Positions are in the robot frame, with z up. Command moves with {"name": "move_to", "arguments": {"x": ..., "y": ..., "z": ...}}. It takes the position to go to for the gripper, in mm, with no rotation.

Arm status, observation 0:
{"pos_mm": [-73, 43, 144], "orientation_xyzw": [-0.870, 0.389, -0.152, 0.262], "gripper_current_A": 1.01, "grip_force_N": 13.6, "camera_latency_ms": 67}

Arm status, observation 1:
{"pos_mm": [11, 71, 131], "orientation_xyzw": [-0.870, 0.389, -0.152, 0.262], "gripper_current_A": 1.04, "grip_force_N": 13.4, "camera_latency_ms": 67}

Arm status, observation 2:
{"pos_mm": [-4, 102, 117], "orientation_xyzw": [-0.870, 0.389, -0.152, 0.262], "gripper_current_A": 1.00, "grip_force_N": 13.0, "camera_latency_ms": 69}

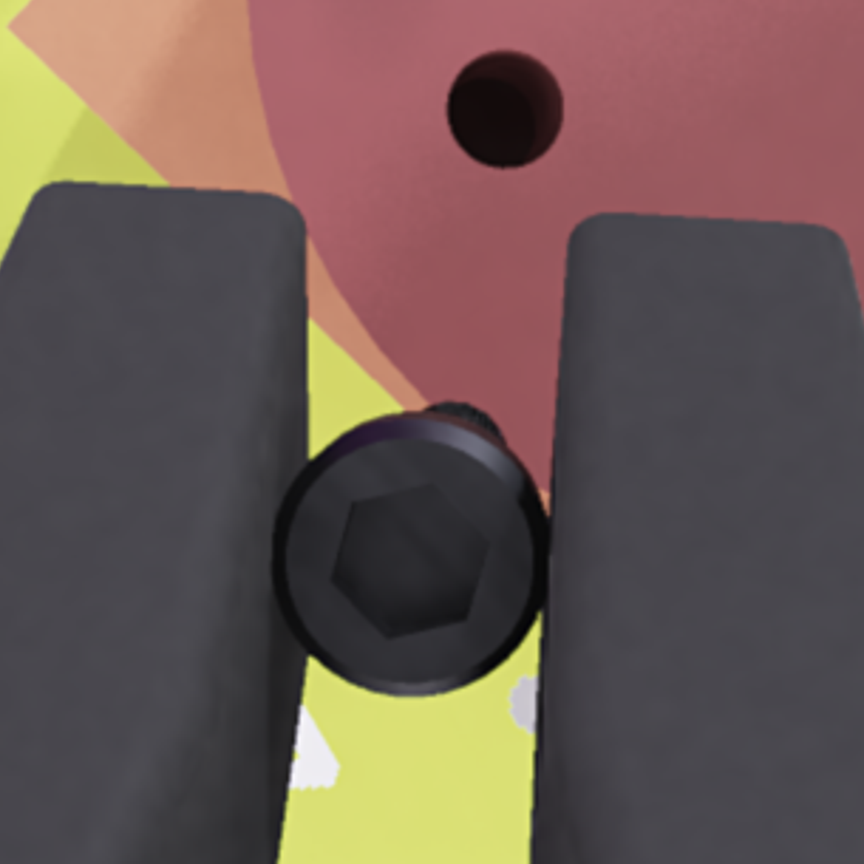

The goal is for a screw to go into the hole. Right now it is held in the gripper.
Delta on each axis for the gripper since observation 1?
[-15, 31, -14]
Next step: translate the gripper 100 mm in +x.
{"name": "move_to", "arguments": {"x": 96, "y": 102, "z": 117}}
